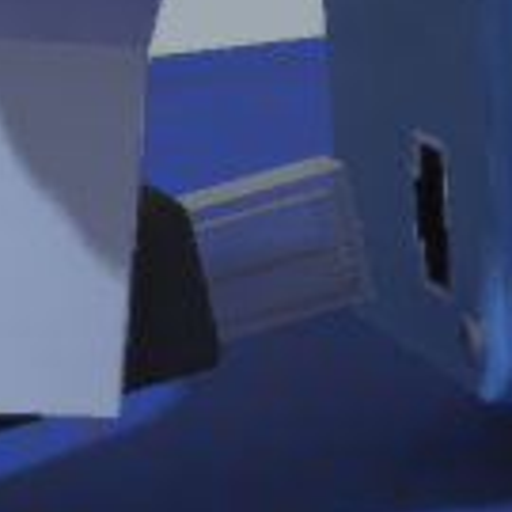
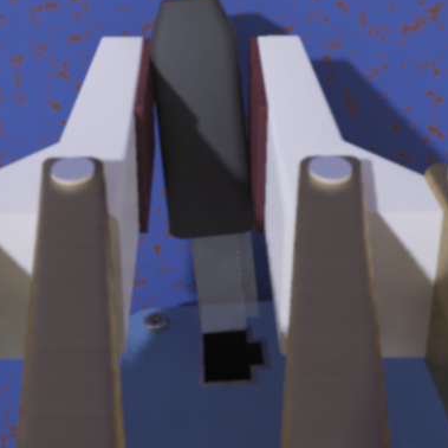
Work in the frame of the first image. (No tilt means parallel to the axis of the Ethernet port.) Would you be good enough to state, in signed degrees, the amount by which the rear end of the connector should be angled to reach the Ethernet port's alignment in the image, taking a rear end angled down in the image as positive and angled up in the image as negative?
-9.5°

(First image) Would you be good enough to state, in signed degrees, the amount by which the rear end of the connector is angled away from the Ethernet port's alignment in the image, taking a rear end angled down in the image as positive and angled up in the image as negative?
+9.5°

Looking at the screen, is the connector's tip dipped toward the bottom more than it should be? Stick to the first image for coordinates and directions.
No
